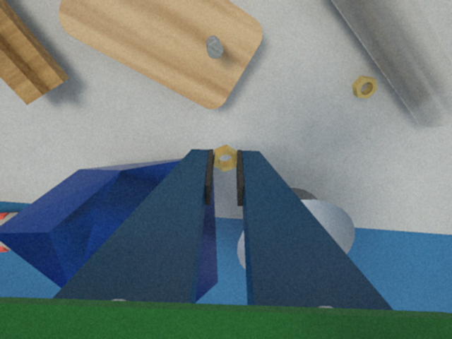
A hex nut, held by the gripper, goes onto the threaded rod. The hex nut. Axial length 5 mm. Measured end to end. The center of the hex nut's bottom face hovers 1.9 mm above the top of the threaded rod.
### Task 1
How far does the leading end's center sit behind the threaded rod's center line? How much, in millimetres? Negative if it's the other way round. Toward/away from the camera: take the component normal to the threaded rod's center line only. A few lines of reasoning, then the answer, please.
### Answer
Leading end at (224, 154), threaded rod at (215, 50)
Gap along the axis ≈ 1.9 mm
Pushed straight on, it lands at (224, 152)
Its miss has a component of 101.0 px away from the viewer
Scale that way ≈ 2.39 px/mm
Offset = 101.0 / 2.39 = 42.3 mm
Final answer: +42.3
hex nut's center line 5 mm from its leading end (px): (225, 161)
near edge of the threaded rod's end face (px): (213, 41)
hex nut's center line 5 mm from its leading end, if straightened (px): (225, 160)
